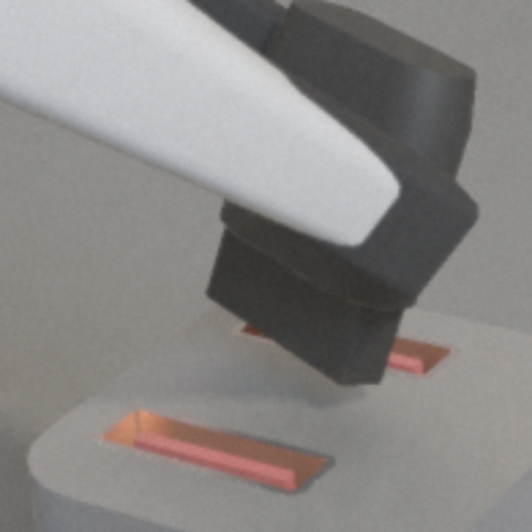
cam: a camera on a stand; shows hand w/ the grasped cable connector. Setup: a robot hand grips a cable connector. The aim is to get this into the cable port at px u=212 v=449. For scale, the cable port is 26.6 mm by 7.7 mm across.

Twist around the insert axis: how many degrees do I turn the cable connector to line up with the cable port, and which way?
18°, counterclockwise
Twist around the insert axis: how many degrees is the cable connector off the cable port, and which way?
18°, clockwise
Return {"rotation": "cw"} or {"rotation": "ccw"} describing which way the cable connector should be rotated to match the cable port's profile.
{"rotation": "ccw"}
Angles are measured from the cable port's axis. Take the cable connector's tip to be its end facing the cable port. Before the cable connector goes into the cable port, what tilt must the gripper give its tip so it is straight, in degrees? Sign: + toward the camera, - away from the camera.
-7°
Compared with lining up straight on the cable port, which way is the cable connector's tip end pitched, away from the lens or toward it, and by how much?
Toward the lens, 7°
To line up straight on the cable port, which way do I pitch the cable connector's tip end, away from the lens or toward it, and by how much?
Away from the lens, 7°
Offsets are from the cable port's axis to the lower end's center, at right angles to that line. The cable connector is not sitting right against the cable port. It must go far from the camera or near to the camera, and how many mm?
Near to the camera, by 16 mm.
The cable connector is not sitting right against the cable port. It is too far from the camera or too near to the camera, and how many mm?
Too far from the camera, by 16 mm.
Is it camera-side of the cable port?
No.
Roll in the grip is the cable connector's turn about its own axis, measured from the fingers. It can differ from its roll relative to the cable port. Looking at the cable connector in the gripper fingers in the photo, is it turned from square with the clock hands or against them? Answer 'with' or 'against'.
against
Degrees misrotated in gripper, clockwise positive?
-19°
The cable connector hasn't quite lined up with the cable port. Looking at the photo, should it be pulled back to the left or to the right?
It should be pulled back to the left.
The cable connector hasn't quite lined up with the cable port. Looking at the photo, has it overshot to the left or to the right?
It has overshot to the right.
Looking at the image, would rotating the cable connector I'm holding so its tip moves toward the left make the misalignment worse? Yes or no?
Yes
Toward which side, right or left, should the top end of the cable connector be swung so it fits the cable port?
left
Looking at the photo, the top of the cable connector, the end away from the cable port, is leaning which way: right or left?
right
